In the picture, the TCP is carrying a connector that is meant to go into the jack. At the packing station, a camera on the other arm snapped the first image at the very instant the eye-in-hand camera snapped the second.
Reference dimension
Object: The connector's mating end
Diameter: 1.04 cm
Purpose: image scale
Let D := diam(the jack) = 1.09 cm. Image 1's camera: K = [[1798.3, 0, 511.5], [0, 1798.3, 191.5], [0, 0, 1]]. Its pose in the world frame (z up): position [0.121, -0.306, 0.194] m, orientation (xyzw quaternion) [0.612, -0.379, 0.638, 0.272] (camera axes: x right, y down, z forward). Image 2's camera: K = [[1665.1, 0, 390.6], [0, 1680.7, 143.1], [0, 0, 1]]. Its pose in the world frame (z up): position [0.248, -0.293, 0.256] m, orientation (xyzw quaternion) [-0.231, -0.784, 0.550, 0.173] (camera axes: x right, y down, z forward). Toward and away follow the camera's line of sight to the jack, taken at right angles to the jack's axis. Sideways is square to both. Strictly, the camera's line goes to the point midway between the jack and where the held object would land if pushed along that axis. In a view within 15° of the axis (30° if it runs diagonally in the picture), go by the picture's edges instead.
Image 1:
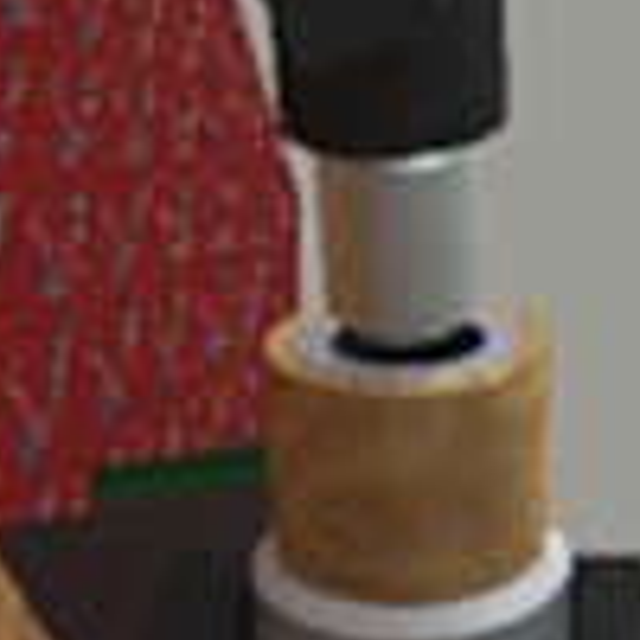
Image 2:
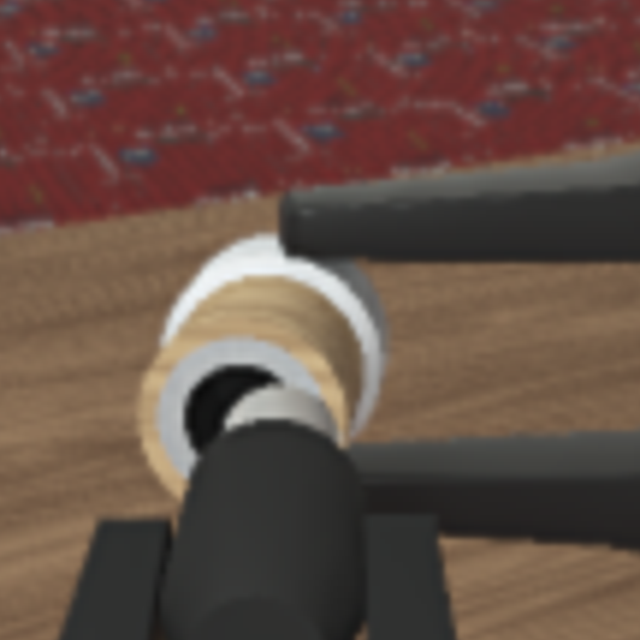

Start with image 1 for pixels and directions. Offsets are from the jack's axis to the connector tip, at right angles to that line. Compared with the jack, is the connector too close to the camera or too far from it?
Too close

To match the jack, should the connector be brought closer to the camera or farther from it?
Farther

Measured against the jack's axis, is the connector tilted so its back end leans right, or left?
left

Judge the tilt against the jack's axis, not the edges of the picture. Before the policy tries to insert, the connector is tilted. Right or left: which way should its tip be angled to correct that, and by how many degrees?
Left, 2 degrees

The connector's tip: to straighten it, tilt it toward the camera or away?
Toward, by 6°.

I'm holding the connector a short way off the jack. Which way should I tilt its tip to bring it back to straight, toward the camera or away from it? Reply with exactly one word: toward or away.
toward
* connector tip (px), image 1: [406, 319]
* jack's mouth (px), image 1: [408, 339]
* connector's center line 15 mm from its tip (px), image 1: [393, 103]
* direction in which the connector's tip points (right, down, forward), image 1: [0.03, 0.92, 0.38]
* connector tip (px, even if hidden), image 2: [282, 434]
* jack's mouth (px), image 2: [242, 421]
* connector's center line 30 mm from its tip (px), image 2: [263, 599]
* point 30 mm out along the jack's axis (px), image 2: [170, 563]
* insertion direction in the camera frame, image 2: [0.09, -0.18, 0.98]
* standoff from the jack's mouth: 3 mm
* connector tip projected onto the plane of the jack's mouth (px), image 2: [287, 422]
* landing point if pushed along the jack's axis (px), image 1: [407, 361]

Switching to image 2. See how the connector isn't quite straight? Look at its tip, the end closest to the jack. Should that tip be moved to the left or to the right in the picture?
Right
